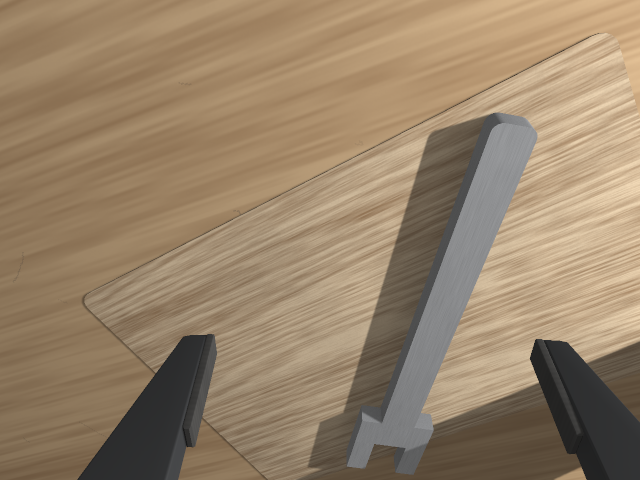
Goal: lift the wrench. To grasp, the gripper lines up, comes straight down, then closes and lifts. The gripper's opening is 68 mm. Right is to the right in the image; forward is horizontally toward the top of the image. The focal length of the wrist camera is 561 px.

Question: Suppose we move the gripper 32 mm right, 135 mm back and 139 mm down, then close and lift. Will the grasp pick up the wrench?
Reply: Yes

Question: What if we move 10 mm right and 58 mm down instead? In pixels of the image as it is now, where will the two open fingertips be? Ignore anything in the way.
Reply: (282, 206) and (508, 209)

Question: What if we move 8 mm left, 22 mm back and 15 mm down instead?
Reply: (206, 364) and (467, 368)

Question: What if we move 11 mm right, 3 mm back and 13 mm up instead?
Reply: (263, 398) and (605, 404)

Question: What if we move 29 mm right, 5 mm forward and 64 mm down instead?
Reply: (345, 183) and (569, 186)

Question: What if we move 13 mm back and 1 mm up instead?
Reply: (220, 387) and (521, 392)

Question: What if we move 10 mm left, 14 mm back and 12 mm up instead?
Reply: (168, 431) and (487, 437)

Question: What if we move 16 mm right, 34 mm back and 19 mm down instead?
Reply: (299, 383) and (545, 388)
